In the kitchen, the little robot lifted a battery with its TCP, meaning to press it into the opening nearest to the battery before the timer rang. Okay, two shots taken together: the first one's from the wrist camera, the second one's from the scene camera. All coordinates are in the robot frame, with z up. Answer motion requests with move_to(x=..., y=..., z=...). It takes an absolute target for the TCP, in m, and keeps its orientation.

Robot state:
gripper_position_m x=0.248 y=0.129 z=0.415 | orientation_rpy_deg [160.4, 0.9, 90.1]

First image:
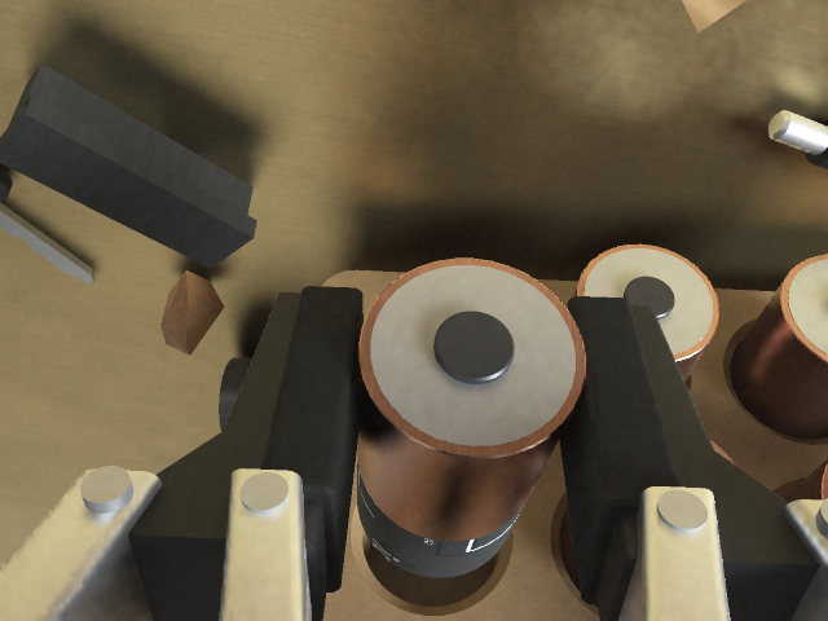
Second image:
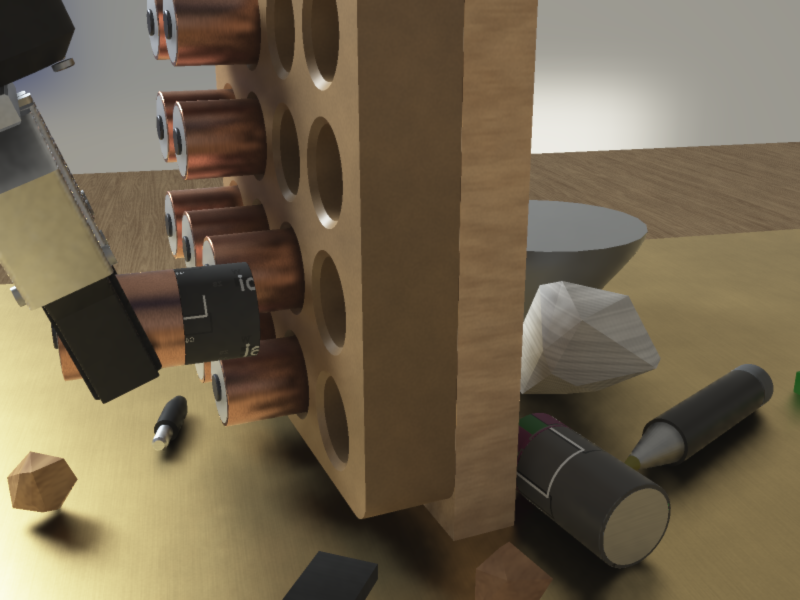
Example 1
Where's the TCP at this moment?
x=0.248 y=0.129 z=0.415
